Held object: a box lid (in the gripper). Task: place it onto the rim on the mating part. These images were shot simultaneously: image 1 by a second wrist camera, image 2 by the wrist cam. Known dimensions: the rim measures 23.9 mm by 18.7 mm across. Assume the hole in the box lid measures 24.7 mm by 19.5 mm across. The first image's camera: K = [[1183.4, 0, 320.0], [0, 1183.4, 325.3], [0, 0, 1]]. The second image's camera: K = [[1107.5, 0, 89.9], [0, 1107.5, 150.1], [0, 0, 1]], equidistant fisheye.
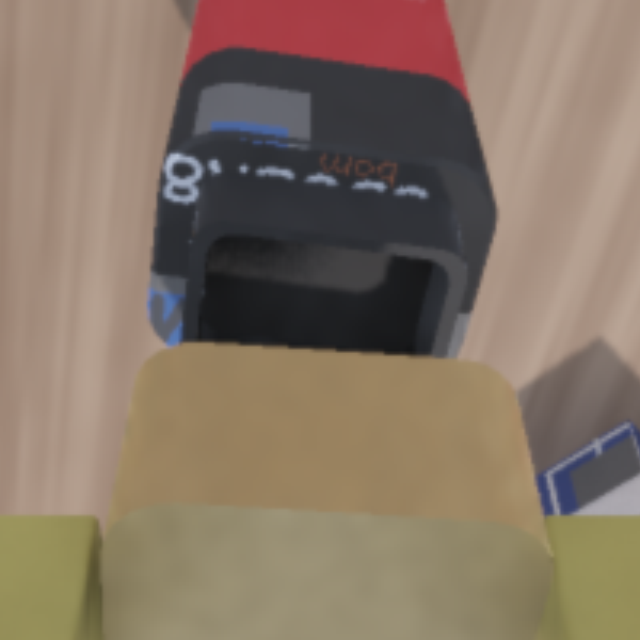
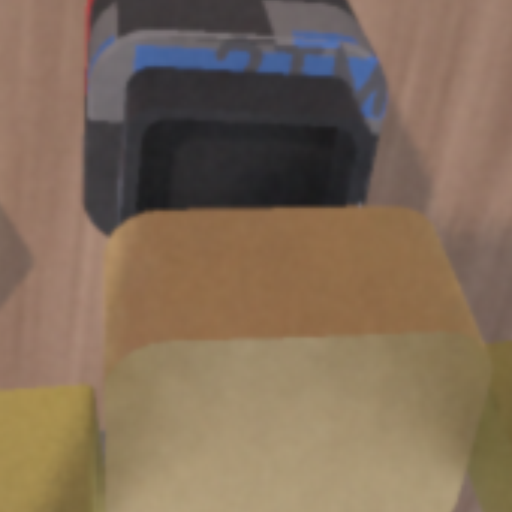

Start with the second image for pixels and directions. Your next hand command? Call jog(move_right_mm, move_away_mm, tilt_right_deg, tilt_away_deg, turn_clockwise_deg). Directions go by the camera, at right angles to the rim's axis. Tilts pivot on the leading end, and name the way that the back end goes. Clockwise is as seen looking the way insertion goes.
jog(0.0, -0.2, 0, 0, 4)
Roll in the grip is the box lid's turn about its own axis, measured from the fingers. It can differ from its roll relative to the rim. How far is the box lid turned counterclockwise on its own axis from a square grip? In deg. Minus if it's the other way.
-4.9
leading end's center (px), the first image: [318, 467]
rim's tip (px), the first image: [318, 325]
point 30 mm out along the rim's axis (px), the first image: [320, 582]
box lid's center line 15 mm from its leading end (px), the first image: [319, 624]
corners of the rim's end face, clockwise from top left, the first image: [193, 216], [474, 254], [428, 421], [174, 390]
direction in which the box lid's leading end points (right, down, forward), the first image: [0.00, -0.58, 0.81]
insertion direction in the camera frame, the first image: [-0.01, -0.58, 0.81]
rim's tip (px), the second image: [243, 195]
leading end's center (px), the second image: [268, 317]
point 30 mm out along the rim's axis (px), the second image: [285, 406]
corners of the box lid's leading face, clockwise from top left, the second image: [102, 209], [445, 202], [405, 407], [105, 417]
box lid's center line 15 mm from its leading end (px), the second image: [292, 443]
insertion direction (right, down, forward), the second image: [0.01, -0.50, 0.86]
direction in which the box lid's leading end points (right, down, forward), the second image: [0.01, -0.50, 0.86]
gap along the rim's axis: 18.8 mm
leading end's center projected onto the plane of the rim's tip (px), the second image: [244, 197]
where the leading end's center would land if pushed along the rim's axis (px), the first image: [318, 323]
